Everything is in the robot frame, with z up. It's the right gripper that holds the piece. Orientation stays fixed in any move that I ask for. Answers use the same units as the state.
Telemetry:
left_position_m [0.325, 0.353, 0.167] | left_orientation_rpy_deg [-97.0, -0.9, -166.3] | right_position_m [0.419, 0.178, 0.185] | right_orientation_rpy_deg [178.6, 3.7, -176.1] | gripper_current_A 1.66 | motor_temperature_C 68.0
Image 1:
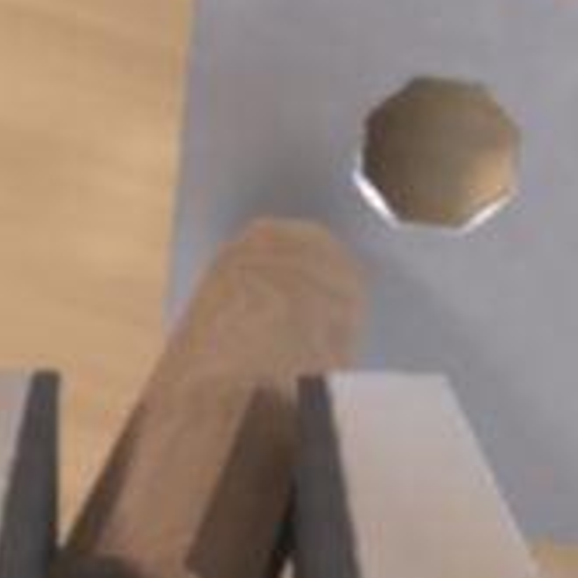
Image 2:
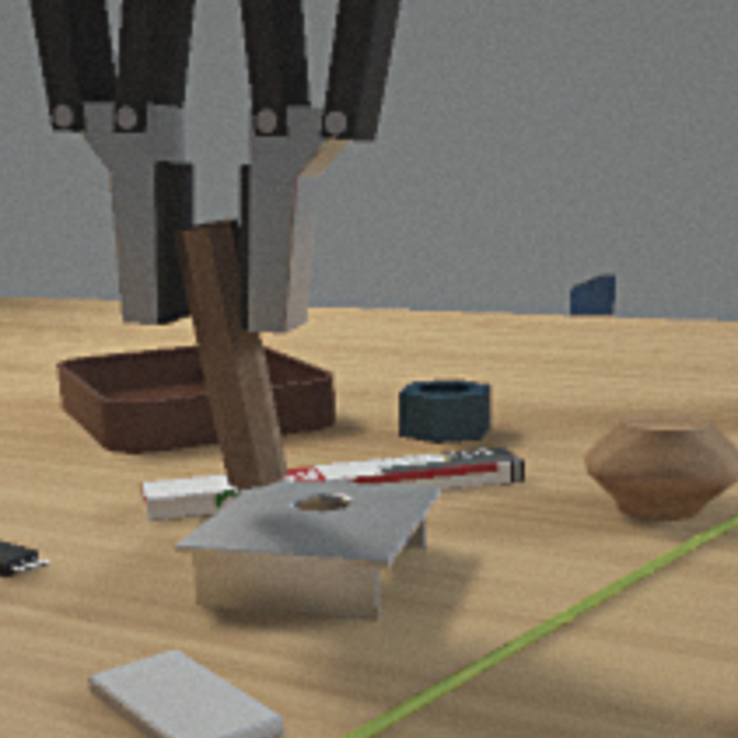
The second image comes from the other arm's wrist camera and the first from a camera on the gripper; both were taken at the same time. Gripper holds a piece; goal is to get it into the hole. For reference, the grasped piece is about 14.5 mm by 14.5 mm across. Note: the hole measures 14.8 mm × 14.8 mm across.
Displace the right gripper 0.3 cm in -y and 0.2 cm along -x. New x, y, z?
[0.417, 0.175, 0.185]
